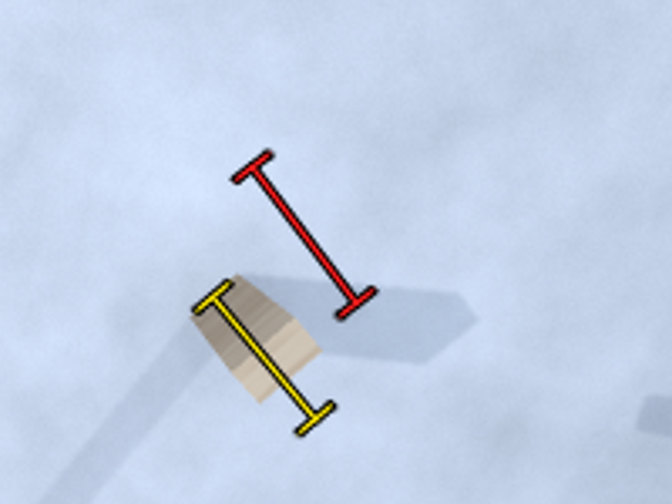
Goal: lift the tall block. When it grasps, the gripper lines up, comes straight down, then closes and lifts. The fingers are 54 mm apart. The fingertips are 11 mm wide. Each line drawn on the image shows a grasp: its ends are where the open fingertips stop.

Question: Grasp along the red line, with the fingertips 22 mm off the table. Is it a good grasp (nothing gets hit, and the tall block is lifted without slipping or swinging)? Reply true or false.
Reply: false
